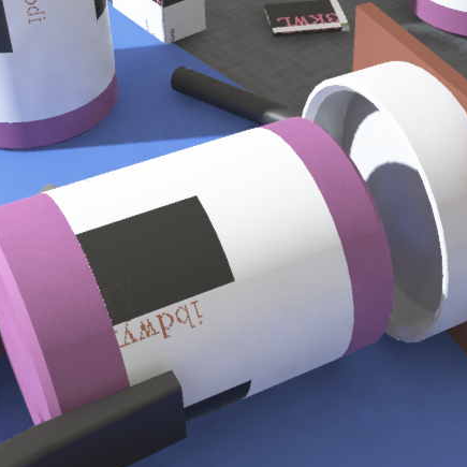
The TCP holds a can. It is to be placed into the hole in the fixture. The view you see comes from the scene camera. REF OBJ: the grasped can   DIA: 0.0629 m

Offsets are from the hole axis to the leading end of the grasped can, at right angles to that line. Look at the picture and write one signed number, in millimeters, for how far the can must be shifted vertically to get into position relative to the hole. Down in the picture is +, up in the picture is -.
-1.2 mm
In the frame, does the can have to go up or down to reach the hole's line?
It has to go up in the frame.
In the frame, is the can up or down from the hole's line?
It's down from the line in the frame.
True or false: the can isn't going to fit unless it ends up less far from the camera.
True
